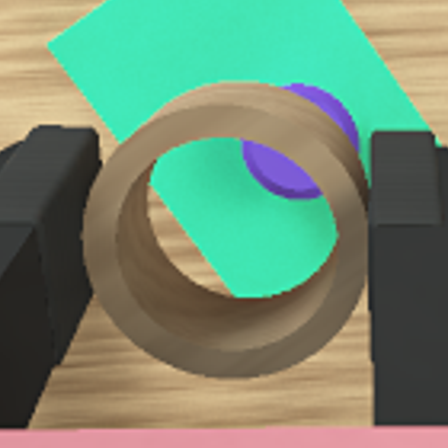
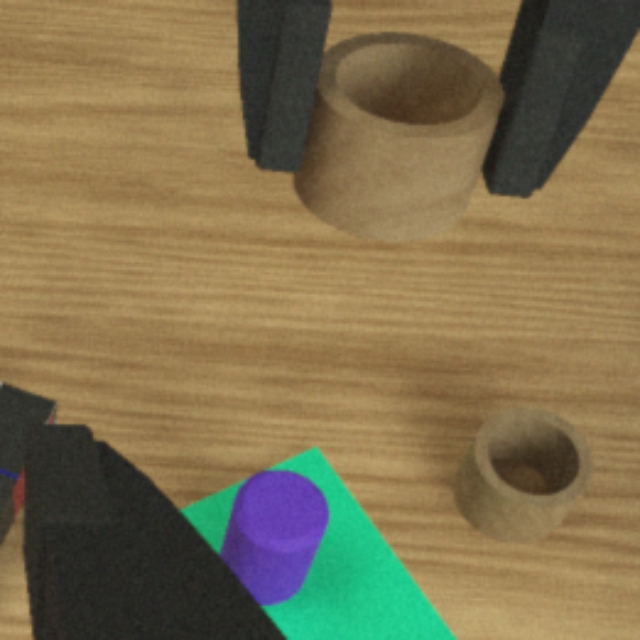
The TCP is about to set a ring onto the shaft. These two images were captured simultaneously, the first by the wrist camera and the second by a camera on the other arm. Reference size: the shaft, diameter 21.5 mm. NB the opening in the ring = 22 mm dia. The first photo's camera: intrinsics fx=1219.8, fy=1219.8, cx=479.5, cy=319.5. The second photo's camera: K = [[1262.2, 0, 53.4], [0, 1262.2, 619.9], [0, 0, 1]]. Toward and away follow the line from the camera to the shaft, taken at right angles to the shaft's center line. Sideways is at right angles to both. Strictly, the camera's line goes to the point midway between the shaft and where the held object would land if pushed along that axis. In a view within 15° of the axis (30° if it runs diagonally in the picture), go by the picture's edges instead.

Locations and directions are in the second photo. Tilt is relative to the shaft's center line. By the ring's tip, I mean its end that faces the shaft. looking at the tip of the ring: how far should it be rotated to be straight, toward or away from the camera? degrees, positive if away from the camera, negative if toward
+11°
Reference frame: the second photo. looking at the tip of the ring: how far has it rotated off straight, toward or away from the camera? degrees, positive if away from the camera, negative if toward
-11°
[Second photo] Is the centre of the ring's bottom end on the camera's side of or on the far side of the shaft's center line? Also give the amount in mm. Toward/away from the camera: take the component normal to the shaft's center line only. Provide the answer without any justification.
Far side, 8 mm
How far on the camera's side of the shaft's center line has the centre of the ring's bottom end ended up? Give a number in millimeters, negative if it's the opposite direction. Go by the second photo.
-8
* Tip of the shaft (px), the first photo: (298, 142)
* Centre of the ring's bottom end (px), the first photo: (246, 206)
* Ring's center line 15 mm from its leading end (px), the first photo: (231, 238)
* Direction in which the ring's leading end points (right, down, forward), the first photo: [-0.08, -0.31, 0.95]
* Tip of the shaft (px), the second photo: (282, 505)
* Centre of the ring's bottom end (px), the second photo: (379, 187)
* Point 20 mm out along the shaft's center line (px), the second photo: (299, 456)
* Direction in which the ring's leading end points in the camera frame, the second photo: [-0.03, 0.59, 0.81]
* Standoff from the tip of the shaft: 88 mm
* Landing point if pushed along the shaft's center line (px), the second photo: (285, 473)
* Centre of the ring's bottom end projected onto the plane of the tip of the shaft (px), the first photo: (298, 188)
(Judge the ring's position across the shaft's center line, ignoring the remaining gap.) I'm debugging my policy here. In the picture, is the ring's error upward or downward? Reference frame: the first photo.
Downward
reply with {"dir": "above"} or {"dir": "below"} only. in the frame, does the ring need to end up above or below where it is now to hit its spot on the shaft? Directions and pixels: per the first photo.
{"dir": "above"}
